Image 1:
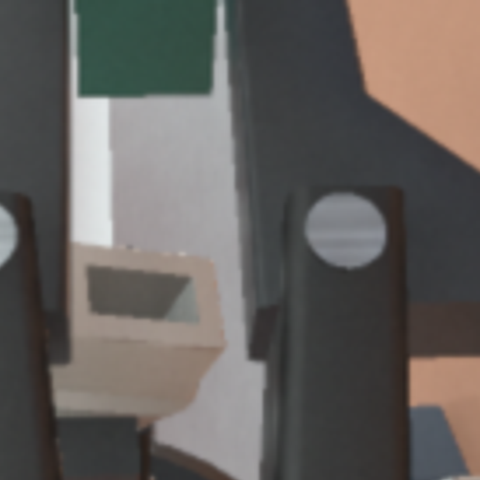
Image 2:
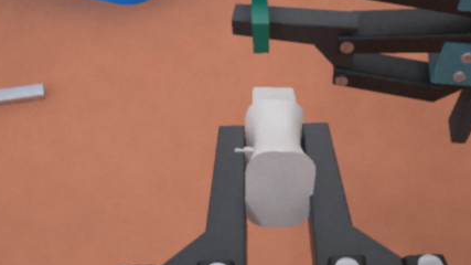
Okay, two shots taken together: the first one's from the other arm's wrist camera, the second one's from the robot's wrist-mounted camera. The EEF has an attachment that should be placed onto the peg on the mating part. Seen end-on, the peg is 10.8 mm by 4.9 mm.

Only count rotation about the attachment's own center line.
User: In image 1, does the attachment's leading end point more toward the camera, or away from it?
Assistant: toward

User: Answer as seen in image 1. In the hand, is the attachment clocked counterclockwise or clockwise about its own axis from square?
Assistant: counterclockwise

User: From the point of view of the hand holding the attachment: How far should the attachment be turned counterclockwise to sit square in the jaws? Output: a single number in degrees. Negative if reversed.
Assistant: 4
